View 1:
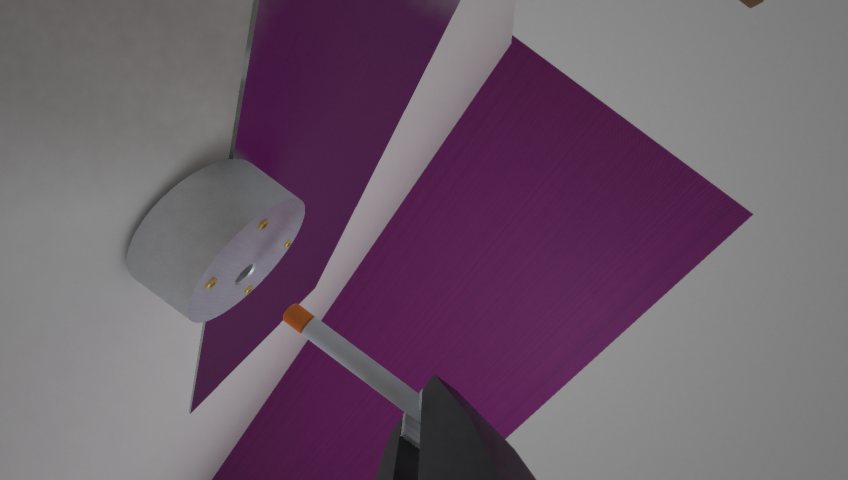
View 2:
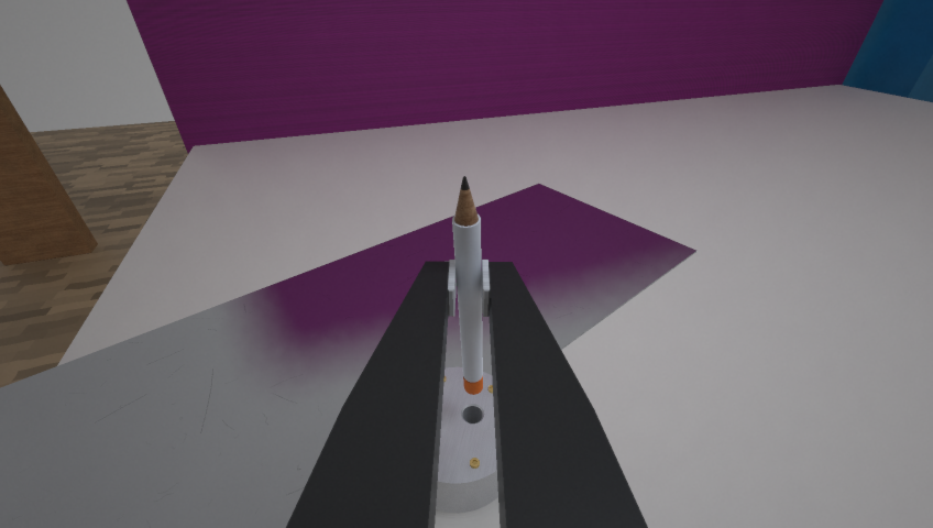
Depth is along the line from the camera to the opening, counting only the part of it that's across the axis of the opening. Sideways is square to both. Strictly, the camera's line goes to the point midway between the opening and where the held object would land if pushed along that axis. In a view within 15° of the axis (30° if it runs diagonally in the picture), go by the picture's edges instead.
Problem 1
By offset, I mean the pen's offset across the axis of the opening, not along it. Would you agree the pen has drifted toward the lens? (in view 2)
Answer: Yes
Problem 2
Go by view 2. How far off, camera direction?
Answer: 4 mm too close to the camera.
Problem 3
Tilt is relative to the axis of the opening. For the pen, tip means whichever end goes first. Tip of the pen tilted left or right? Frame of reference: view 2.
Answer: Right
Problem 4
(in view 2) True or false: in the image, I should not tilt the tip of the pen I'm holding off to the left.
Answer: False
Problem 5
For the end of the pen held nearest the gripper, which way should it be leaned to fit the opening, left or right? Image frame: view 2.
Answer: right
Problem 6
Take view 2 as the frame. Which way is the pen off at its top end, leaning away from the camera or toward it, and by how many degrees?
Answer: Toward the camera, 6°
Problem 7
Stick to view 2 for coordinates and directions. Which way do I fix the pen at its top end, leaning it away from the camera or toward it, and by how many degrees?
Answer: Away from the camera, 6°
